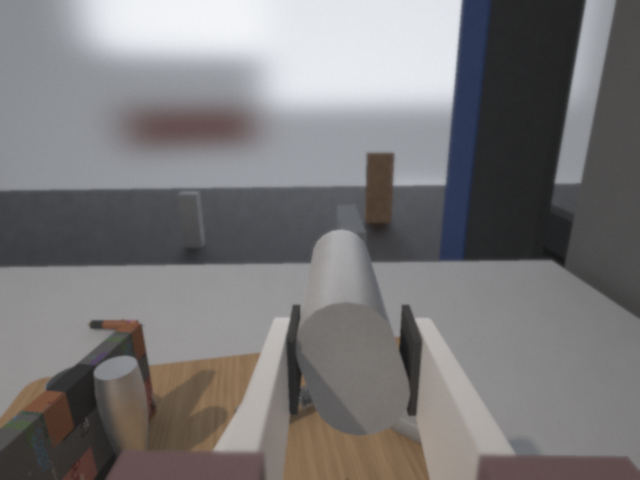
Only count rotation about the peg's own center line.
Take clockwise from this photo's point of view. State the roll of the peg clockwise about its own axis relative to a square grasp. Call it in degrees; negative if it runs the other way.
-18

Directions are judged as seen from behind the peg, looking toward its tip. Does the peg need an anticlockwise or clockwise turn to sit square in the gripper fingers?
Clockwise

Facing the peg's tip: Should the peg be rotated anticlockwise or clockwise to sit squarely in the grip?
Anticlockwise

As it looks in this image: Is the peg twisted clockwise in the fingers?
No

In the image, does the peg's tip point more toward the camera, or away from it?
Away
